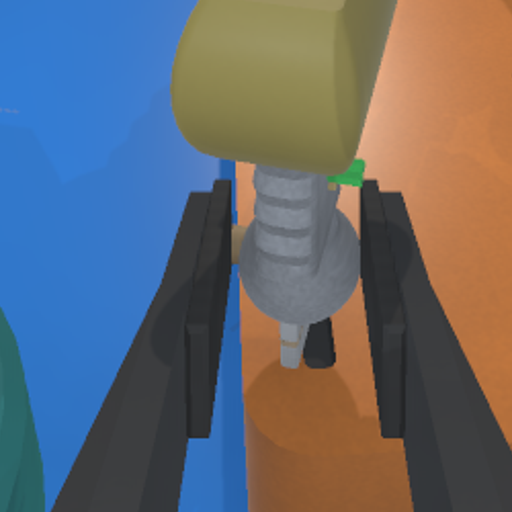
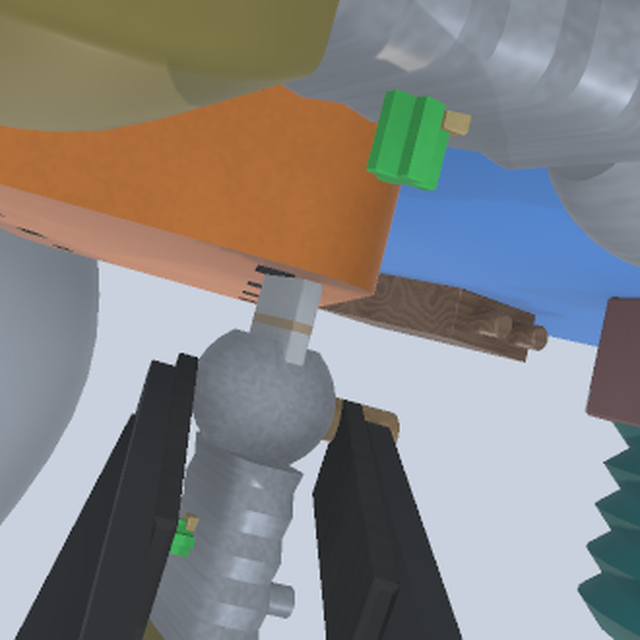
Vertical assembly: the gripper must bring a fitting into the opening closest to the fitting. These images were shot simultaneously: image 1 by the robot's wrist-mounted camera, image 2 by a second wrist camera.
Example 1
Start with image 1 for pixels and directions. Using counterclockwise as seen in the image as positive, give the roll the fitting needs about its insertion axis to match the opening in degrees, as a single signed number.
17.5
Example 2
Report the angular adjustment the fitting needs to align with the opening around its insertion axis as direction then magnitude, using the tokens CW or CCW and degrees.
CCW 17.5
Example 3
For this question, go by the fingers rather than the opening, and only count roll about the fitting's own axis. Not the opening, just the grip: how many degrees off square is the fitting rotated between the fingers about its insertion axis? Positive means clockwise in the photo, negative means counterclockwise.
13.2°
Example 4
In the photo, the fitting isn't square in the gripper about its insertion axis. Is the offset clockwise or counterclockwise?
Clockwise
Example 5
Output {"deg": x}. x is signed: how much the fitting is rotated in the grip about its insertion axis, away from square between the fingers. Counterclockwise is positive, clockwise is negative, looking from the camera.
{"deg": -13.2}
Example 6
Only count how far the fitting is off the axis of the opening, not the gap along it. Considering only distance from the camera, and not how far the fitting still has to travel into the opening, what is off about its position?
It is too close to the camera
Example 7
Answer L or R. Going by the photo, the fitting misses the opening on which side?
L
